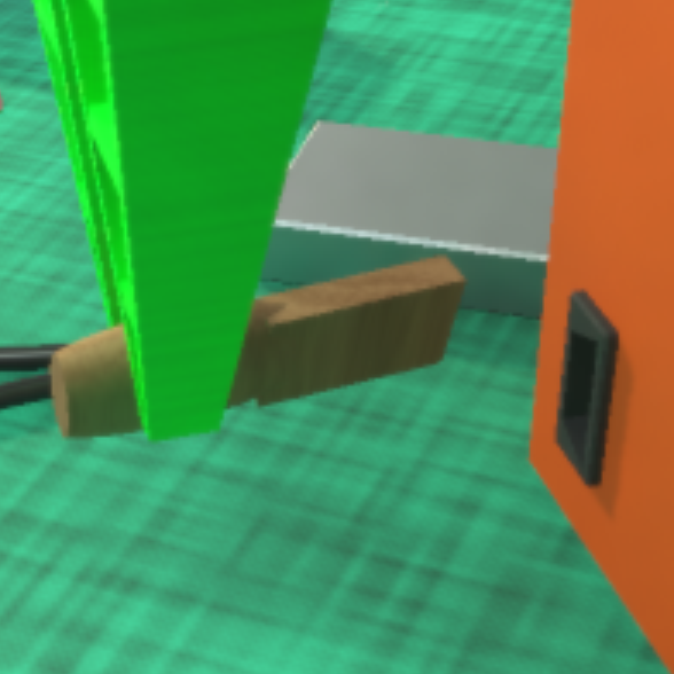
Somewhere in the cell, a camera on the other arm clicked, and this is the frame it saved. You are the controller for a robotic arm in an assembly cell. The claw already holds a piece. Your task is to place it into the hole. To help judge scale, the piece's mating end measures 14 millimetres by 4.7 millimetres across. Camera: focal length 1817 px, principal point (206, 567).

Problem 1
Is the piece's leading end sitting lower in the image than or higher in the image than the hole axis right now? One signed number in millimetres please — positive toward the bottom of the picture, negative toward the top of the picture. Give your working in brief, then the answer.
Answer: Tip at (445, 304), hole at (578, 391)
Gap along the axis ≈ 16.0 mm
Pushed straight in, it lands at (592, 280)
Its miss has a component of 107.1 px toward the top of the picture
Scale that way ≈ 9.47 px/mm
Offset = 107.1 / 9.47 = 11.3 mm
Answer: -11.3
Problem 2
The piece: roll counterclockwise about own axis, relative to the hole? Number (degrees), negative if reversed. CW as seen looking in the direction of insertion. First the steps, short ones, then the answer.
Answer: Across its tip, its midline runs from (437, 287) to (454, 321)
Matched to the hole, that would run from (436, 293) to (455, 315)
So it's rolled about 22° clockwise
Answer: -22
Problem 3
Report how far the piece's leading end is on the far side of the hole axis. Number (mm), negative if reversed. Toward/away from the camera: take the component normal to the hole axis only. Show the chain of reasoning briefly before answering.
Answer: Tip at (445, 304), hole at (578, 391)
Gap along the axis ≈ 16.0 mm
Pushed straight in, it lands at (592, 280)
Its miss has a component of 30.3 px to the near side
Scale that way ≈ 3.66 px/mm
Offset = 30.3 / 3.66 = 8.3 mm
Answer: -8.3
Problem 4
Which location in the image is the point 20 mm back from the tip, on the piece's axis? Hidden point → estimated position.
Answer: (261, 348)
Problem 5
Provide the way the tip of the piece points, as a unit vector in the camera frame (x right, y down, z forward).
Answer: [0.95, -0.25, 0.21]
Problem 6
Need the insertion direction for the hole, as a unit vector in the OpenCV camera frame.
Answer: [0.97, -0.18, 0.16]
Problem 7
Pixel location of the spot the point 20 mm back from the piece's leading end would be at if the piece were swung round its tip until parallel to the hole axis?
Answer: (256, 335)
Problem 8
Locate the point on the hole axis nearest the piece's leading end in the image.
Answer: (438, 415)
